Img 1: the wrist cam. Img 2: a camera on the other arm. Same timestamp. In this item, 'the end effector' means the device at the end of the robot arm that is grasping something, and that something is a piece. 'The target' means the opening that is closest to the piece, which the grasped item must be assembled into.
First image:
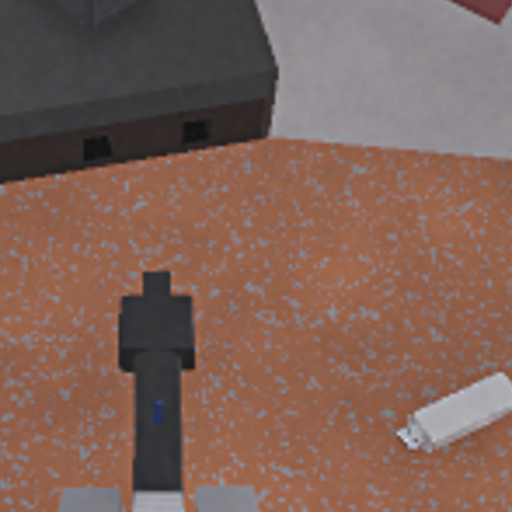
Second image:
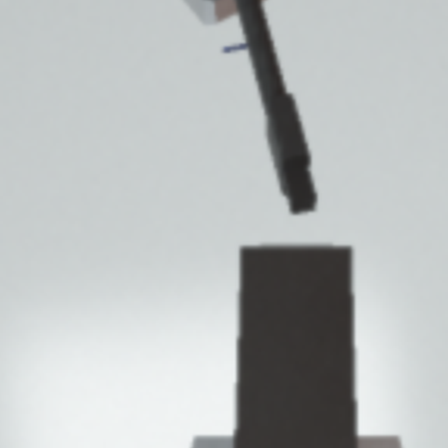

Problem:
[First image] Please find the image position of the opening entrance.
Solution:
[98, 148]

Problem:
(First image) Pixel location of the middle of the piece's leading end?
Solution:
[156, 281]

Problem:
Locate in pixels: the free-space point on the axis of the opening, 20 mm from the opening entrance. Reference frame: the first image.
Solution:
[131, 270]

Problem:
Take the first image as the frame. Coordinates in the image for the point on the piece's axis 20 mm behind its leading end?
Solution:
[157, 394]

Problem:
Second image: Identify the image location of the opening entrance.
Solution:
[298, 323]

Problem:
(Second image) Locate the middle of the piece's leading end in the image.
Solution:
[304, 206]

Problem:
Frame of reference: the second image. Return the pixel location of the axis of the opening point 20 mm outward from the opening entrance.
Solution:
[298, 200]

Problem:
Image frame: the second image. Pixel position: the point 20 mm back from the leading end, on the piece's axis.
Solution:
[270, 81]

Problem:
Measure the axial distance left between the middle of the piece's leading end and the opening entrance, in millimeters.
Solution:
21.7

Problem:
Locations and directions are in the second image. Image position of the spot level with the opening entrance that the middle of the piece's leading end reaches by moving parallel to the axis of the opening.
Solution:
[304, 337]

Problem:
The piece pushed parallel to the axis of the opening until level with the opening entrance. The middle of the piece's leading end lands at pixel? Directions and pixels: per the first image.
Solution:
[119, 148]

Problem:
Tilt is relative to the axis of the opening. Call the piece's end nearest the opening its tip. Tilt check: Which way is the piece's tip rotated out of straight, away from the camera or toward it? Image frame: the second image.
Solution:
The tip is rotated 13° away from the camera.

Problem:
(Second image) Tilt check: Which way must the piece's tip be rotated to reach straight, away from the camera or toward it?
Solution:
The tip must be rotated 13° toward the camera.

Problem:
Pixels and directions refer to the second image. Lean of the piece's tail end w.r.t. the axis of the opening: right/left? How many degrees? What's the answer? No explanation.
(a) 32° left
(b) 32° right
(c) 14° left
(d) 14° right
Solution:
c

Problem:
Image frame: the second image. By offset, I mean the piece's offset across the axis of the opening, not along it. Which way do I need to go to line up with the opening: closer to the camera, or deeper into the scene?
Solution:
Closer to the camera.

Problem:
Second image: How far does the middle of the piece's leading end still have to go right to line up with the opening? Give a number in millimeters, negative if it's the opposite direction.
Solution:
-0.8

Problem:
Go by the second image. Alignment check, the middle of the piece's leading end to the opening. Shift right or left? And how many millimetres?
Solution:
0.8 mm left

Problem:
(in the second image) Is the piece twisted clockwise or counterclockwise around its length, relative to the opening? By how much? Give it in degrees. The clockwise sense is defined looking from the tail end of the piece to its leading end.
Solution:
Hard to tell from this view: probably between 10° clockwise and 21° counterclockwise. I'd look again from closer, or from another side.

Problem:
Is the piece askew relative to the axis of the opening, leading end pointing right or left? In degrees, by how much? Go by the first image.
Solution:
10° right

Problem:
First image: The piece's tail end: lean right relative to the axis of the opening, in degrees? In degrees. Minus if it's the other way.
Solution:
-10
